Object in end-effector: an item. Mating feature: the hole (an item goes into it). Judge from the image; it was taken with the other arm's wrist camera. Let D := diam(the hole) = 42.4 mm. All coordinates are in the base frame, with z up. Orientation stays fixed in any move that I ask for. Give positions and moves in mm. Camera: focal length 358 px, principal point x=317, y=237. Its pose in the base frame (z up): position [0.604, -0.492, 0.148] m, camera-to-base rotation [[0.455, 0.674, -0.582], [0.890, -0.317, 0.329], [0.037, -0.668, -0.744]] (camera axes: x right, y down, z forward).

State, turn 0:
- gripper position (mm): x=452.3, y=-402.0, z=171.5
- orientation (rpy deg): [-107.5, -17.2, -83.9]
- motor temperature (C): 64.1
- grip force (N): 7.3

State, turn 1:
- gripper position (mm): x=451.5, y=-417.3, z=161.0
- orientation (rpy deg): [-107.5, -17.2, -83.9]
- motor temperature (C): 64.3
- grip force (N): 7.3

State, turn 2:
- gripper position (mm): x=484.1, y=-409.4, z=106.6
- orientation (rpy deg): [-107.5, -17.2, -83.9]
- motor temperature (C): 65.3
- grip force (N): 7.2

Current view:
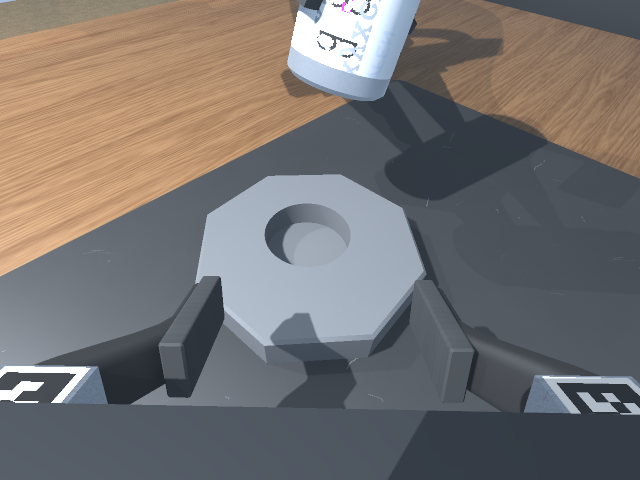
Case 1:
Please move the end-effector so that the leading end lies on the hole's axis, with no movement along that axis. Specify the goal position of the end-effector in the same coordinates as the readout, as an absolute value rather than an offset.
x=502.2, y=-429.5, z=106.6
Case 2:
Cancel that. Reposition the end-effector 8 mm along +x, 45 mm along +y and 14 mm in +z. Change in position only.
x=8.0, y=45.0, z=14.0
